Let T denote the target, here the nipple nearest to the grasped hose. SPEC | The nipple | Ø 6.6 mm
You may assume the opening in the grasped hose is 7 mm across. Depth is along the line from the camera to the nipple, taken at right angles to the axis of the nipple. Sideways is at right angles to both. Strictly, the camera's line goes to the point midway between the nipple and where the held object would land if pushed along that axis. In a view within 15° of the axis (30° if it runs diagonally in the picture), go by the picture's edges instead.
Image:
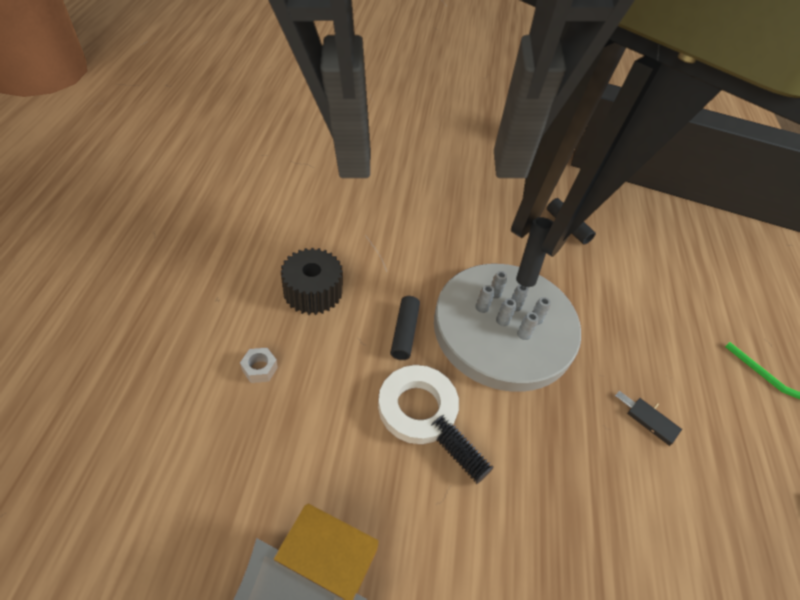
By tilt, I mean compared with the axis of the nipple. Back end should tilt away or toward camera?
toward
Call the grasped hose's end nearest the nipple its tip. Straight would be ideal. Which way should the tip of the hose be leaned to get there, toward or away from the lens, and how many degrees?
Away from the lens, 10°
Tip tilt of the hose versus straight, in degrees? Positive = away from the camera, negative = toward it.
-10°
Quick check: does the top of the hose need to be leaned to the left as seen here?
No.
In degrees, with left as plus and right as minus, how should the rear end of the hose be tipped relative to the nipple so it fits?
-5°
